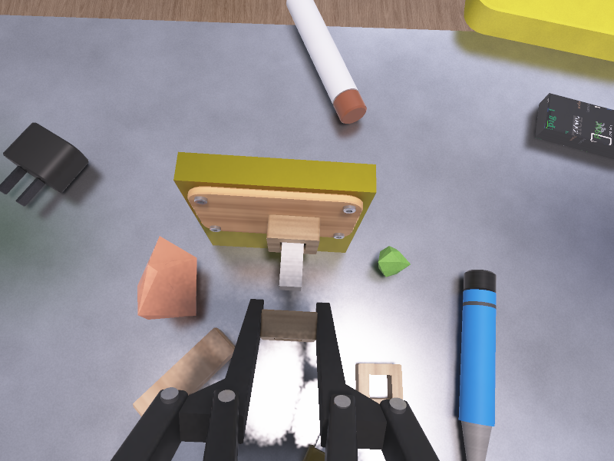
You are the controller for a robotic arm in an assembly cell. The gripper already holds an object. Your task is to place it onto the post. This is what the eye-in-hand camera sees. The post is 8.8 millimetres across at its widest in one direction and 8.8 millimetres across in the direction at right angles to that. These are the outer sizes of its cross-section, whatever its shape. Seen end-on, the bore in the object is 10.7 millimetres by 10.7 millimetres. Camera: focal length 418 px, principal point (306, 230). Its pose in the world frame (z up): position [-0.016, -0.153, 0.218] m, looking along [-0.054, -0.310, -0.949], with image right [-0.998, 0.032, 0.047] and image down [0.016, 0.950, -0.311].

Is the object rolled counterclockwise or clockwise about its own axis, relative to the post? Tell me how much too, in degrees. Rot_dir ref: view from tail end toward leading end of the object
0.0°
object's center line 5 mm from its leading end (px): (288, 326)
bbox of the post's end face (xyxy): [279, 285, 301, 291]
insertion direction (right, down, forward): [0.05, -0.95, 0.31]
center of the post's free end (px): (290, 288)
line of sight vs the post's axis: 79.8°
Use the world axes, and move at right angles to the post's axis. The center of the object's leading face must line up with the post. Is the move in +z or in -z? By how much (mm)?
Hard to tell from this view: somewhere between 2.0 mm -z and 8.0 mm +z. A closer look or another angle would help.
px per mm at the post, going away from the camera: 0.4
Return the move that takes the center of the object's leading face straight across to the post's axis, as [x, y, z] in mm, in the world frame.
[0.3, 0.0, 0.9]
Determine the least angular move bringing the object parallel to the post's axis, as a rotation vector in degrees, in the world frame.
[0, 0, 0]
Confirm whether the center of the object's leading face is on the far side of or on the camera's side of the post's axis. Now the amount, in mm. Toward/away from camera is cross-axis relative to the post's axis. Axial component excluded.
Hard to tell from this view: probably between 8.0 mm to the camera's side and 2.0 mm to the far side. A closer look or another angle would help.
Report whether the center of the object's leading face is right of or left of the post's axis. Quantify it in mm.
right, 0.3 mm
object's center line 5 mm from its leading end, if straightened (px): (288, 326)
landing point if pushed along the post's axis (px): (291, 289)
